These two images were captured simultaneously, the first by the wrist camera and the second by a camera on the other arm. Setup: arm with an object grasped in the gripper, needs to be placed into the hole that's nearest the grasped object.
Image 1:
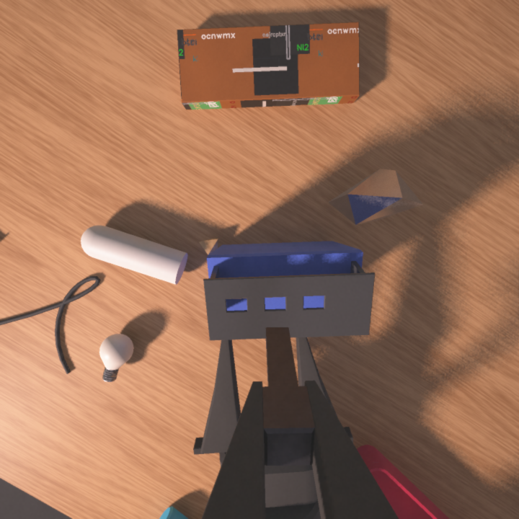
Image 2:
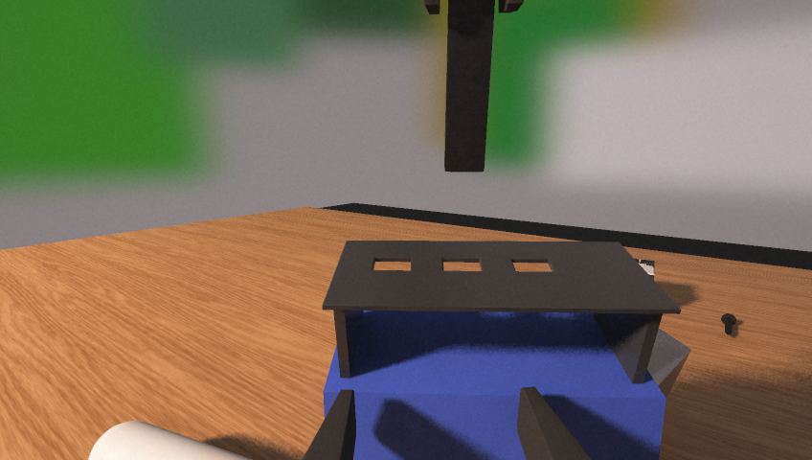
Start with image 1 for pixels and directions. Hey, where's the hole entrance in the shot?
(275, 304)

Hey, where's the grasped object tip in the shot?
(277, 333)

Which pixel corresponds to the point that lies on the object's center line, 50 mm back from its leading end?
(286, 420)

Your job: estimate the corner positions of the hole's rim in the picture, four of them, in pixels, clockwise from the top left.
(264, 298), (285, 297), (285, 310), (265, 310)

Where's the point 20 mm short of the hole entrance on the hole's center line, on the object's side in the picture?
(277, 323)

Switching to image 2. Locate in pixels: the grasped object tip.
(463, 168)

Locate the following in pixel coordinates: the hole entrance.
(462, 263)

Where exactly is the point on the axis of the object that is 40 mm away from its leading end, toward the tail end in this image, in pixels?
(470, 6)

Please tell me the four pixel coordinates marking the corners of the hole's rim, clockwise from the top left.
(442, 257), (479, 257), (482, 270), (443, 270)

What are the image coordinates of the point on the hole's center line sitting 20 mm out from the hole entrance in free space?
(464, 202)

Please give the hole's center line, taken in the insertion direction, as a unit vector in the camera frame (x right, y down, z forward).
[0.01, 0.91, 0.42]

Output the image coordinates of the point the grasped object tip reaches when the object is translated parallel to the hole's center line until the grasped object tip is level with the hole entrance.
(459, 262)

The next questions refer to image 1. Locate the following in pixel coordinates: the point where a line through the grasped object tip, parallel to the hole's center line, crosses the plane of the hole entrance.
(273, 303)

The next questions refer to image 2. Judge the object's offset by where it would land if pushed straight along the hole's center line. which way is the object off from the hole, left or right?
left

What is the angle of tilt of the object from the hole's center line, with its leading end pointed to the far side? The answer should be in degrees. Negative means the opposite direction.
0.0

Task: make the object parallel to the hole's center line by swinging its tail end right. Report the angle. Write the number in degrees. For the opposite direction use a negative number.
0.0
